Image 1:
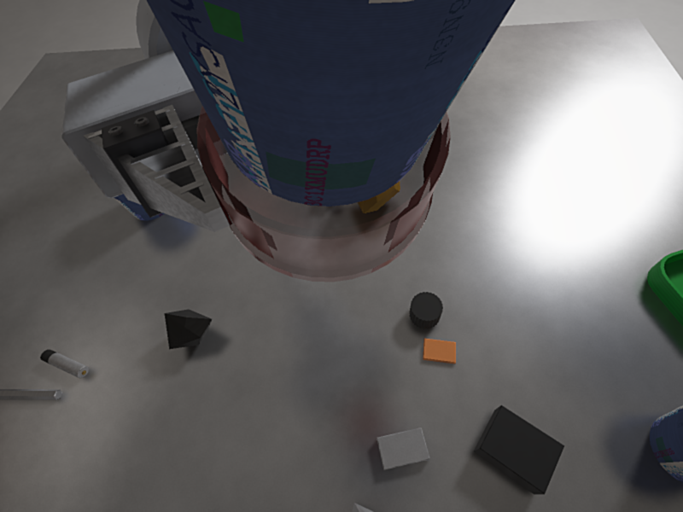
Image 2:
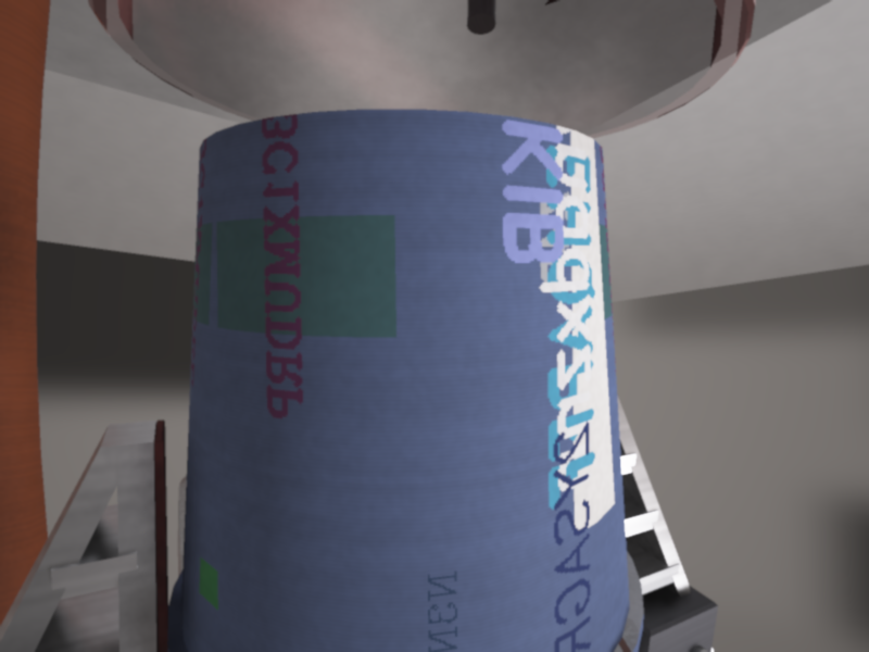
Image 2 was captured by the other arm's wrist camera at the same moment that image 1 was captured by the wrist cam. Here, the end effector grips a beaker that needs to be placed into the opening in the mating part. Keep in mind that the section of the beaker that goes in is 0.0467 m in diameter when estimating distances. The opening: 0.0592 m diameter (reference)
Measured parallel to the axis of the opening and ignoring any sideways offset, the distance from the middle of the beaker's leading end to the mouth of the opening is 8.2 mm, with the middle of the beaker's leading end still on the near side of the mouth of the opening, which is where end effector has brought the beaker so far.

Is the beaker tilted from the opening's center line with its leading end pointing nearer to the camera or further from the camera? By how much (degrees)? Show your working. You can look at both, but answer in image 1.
If it were straight, the beaker would be seen about 41° from end-on
It's seen about 41° from end-on
Its rear end leans 41 - 41 = 0°
Final answer: 0°
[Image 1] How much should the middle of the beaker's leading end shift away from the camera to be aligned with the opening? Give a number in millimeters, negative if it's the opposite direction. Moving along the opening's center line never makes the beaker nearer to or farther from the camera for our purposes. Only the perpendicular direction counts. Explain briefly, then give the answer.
Image 1: leading end at (324, 114), opening at (324, 122)
Image 2: leading end at (406, 165), opening at (424, 84)
Let g be the gap along the axis, d the offset away from image 1's camera, and s the offset to the right in image 1
s ≈ 0.0 mm
In image 1 it looks 1.6 mm out along the axis: 0.64 g + 0.77 d = 1.6
In image 2 it looks 9.2 mm out along the axis: 0.94 g - 0.31 d + 0.14 s = 9.2
Solving: g = 8.2 mm, d = -4.8 mm
Final answer: +4.8
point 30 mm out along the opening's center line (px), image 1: (319, 8)
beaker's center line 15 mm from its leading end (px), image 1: (326, 60)
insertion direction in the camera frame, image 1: [-0.02, 0.36, 0.93]
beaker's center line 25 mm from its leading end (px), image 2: (408, 361)
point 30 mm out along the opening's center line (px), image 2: (414, 343)
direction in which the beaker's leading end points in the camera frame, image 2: [0.00, -0.99, -0.13]
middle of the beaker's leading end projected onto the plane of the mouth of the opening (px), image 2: (408, 97)
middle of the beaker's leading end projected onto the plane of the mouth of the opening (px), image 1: (325, 138)
